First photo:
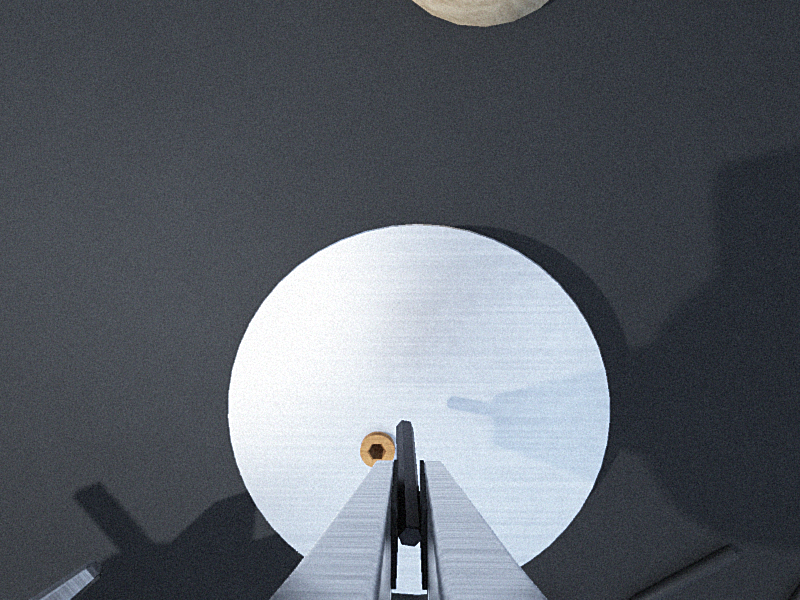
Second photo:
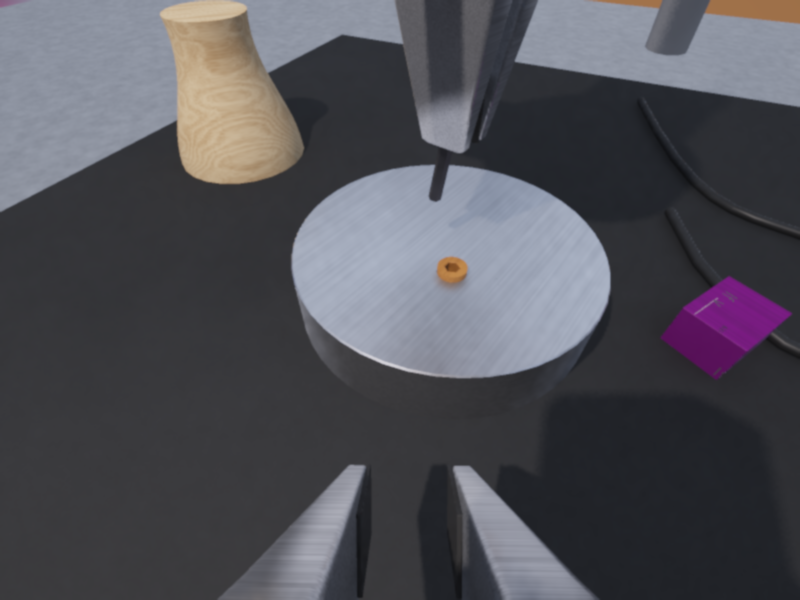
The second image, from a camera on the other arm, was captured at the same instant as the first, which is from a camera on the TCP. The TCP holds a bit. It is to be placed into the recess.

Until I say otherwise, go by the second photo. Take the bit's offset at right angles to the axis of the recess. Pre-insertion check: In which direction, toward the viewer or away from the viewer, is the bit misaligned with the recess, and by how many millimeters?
Away from the viewer, 15 mm

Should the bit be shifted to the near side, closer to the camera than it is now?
Yes

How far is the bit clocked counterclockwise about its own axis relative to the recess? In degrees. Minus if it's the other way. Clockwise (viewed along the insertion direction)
-12

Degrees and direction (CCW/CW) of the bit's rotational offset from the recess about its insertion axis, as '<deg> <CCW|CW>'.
12 CW

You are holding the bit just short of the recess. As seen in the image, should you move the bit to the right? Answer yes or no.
Yes

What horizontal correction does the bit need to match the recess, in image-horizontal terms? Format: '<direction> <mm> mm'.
right 9 mm

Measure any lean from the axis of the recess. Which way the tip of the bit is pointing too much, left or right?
It points too much to the left.

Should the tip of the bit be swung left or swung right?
It should be swung right.

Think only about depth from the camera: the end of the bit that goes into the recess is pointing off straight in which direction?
Away from the camera

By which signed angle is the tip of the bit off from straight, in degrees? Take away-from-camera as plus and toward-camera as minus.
+2°
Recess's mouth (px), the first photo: (377, 451)
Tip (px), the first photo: (404, 427)
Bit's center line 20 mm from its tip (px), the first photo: (407, 477)
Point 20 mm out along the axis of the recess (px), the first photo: (371, 489)
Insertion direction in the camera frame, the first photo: [0.02, -0.10, 1.00]
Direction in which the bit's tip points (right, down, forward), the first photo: [-0.02, -0.21, 0.98]
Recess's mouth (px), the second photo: (452, 266)
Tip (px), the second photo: (434, 198)
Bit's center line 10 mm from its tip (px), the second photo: (440, 173)
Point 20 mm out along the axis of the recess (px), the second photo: (458, 219)
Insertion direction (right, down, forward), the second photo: [-0.01, 0.68, 0.73]
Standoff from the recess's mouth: 17 mm
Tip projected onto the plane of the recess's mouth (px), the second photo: (431, 237)
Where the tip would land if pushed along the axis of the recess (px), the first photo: (405, 403)

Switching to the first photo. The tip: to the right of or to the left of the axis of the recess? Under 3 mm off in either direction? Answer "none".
Right

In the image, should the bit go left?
Yes
